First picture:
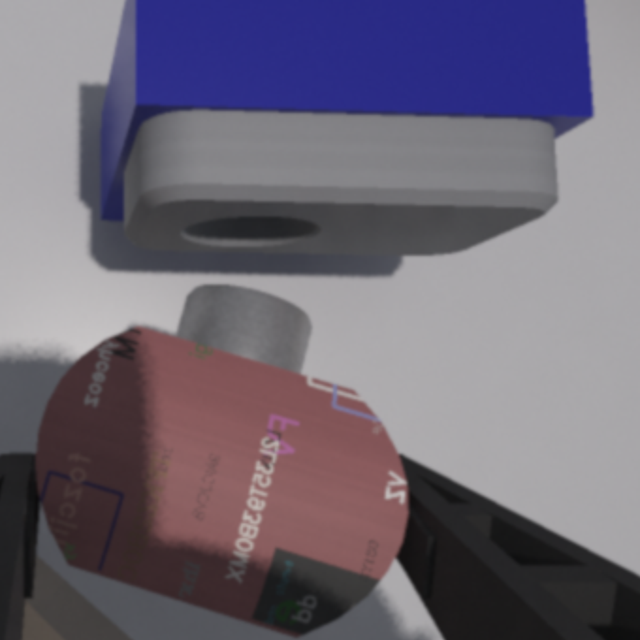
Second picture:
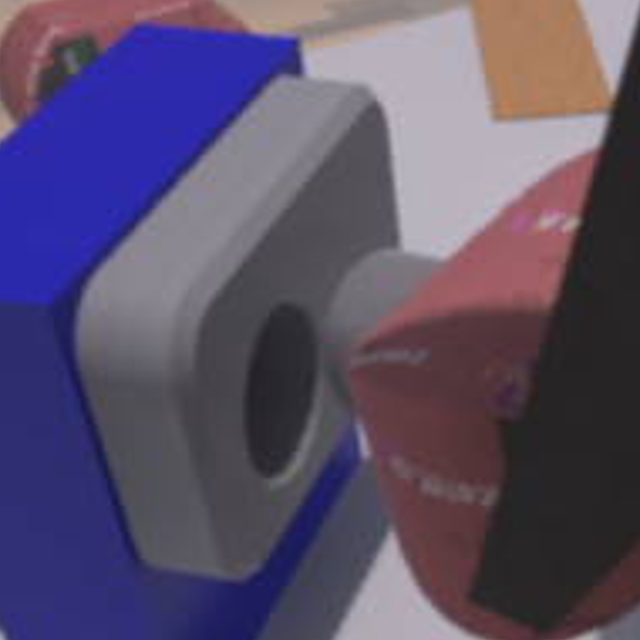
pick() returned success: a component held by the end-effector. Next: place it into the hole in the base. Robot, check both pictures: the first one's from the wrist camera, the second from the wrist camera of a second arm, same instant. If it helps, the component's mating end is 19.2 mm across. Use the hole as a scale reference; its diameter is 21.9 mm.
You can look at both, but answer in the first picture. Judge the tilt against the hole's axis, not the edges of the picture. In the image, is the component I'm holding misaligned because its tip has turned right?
Yes
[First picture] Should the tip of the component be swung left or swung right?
It should be swung left.
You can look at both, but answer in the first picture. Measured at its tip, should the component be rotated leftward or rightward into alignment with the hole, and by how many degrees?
Leftward, 15°
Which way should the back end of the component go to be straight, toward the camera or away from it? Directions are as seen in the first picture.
Away from the camera, by 10°.
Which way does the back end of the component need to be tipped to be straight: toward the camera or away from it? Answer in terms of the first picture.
The back end needs to be tipped away from the camera.
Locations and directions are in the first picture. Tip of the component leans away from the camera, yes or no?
Yes
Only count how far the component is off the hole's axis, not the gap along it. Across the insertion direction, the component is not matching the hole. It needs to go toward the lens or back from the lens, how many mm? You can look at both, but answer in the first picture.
Back from the lens, 13 mm.
